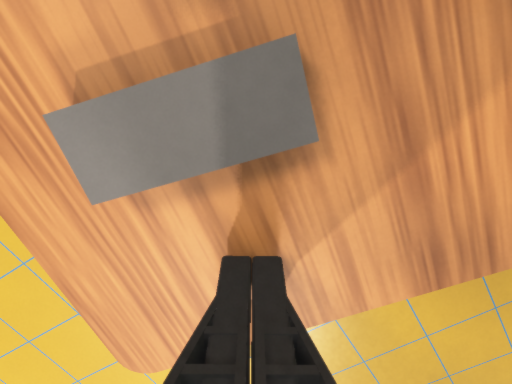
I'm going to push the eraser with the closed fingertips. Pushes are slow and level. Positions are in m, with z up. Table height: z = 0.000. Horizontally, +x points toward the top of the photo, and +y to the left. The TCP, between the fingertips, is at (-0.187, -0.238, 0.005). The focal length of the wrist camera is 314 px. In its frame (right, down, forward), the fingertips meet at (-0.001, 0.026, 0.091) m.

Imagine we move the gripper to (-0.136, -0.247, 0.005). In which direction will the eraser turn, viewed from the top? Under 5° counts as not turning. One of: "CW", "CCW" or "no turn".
CCW
